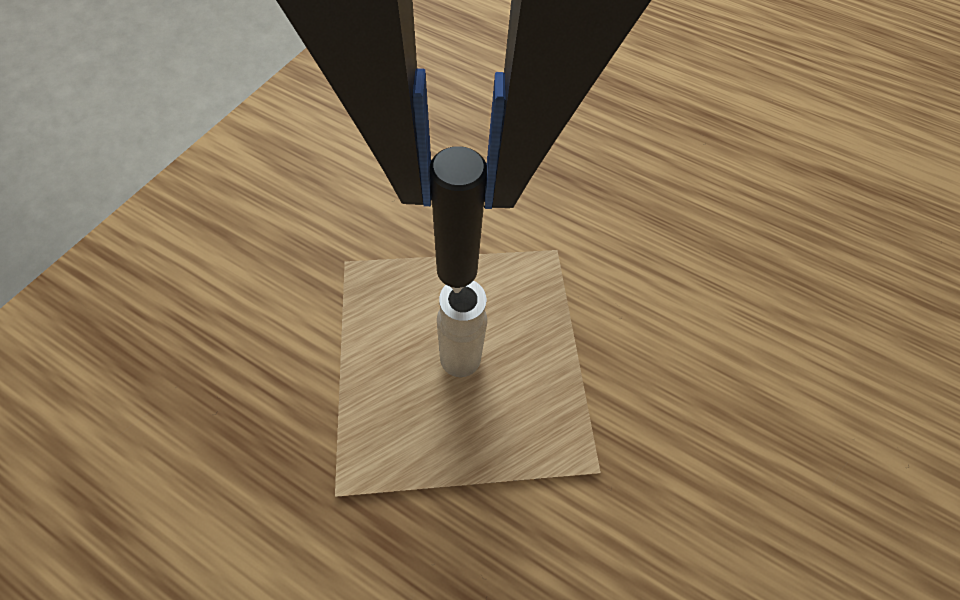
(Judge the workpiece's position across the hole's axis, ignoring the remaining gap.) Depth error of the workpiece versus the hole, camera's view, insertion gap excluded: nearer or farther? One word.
farther
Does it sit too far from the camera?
Yes.
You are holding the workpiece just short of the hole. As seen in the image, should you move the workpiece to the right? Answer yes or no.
Yes
